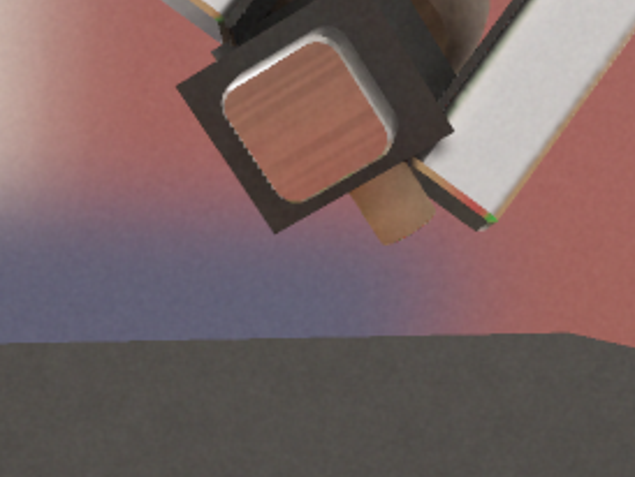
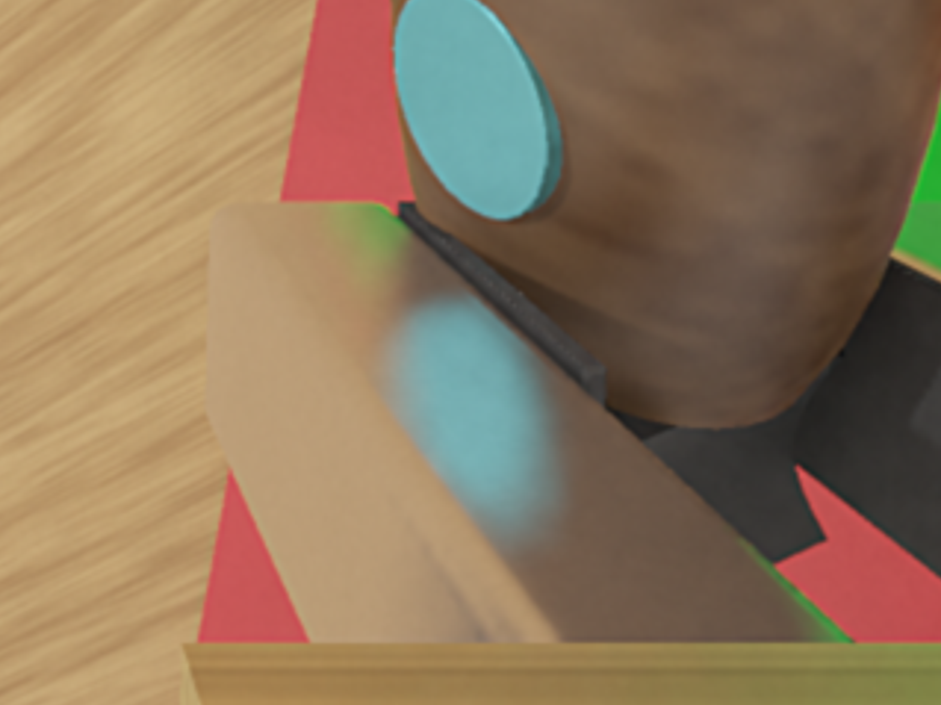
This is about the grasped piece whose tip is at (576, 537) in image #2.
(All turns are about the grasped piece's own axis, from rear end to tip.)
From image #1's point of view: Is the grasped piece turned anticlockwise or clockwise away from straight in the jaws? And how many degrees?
24° clockwise

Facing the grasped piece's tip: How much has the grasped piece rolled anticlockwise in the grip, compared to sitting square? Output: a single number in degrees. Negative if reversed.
-24
